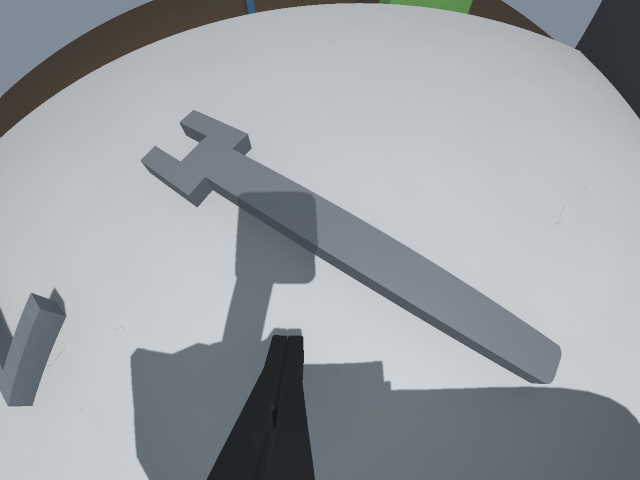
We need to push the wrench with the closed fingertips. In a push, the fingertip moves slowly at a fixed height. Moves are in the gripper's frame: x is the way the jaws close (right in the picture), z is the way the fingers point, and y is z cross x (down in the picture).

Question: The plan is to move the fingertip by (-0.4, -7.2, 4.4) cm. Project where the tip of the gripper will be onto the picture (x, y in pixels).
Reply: (284, 160)

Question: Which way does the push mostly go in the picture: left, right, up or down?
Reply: up

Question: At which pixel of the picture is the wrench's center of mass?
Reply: (328, 231)

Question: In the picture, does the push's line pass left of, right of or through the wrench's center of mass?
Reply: Left of it

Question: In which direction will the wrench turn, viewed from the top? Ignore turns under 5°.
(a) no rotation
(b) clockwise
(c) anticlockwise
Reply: b

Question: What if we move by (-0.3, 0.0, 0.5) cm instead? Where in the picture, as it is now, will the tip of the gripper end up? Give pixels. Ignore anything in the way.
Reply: (281, 340)

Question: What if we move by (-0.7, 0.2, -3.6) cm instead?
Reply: (251, 416)
